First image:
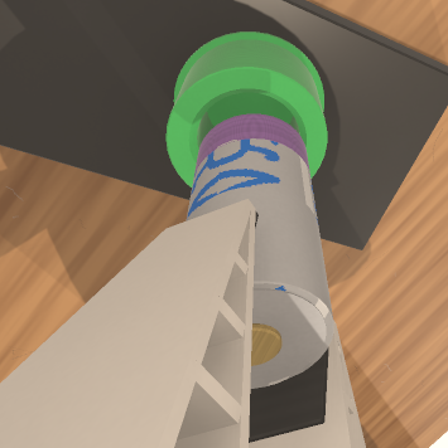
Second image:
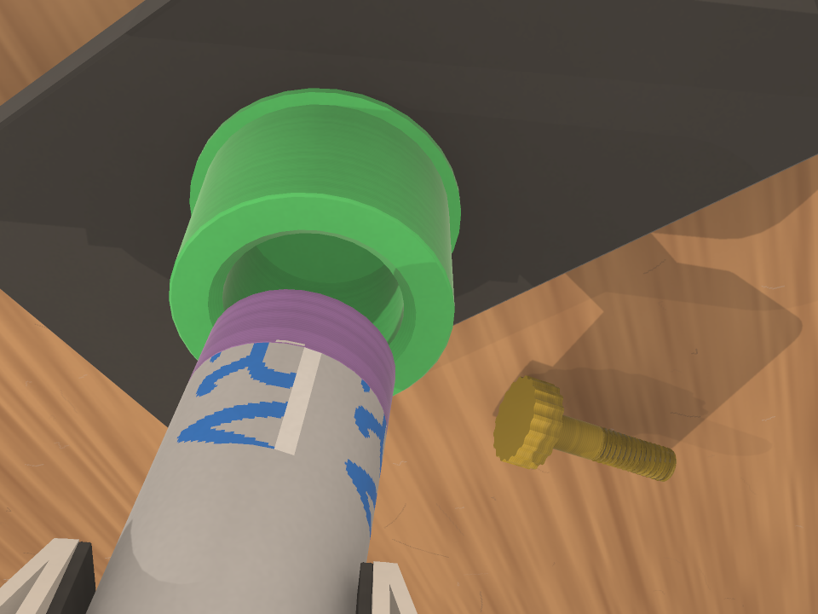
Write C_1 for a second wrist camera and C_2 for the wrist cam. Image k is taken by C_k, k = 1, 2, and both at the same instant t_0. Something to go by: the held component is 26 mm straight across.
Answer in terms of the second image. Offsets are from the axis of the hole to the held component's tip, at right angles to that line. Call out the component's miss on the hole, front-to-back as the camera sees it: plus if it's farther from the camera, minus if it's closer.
+1.2 mm

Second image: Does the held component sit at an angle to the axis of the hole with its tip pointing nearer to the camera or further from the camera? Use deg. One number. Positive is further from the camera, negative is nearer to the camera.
2
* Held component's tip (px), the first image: (253, 158)
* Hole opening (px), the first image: (249, 141)
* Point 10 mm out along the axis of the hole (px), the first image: (248, 160)
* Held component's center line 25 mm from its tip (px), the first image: (253, 230)
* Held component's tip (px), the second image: (301, 364)
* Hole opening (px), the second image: (312, 315)
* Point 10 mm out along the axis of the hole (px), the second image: (305, 363)
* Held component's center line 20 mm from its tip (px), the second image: (269, 474)
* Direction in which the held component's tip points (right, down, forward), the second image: [0.09, -0.60, 0.79]
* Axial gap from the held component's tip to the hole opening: 0.91 cm
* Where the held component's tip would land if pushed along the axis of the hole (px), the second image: (308, 320)
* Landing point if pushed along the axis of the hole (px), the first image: (254, 141)
